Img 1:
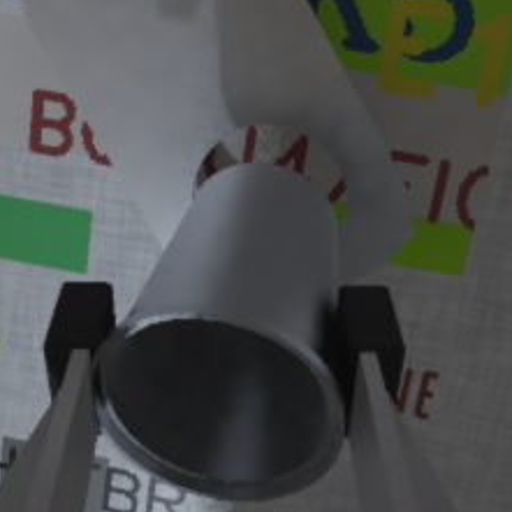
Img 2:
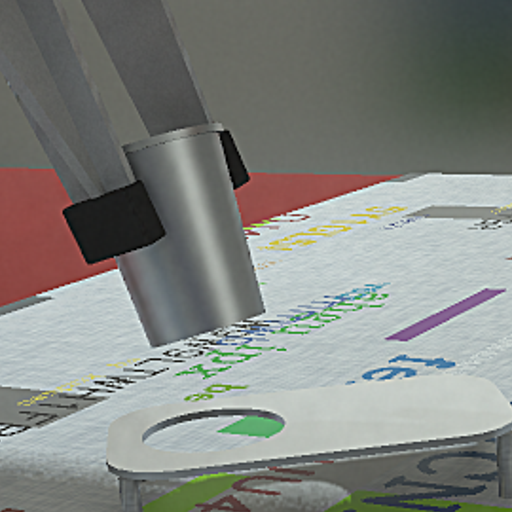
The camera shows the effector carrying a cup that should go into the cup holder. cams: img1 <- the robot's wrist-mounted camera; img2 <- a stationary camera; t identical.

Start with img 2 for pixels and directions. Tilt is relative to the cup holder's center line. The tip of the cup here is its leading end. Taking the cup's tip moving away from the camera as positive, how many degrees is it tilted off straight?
-11°
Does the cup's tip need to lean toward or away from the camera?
It needs to lean away from the camera.
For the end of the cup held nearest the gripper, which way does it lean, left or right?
left
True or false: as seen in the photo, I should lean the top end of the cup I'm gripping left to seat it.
False
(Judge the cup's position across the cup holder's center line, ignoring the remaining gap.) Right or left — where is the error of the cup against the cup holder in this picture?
Right
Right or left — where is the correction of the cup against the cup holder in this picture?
Left
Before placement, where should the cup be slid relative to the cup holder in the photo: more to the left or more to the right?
It should be slid more to the left.
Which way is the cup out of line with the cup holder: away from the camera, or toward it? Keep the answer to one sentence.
It is out of line toward the camera.
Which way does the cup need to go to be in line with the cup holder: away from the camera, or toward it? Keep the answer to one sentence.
It needs to go away from the camera.
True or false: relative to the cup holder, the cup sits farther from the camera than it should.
False
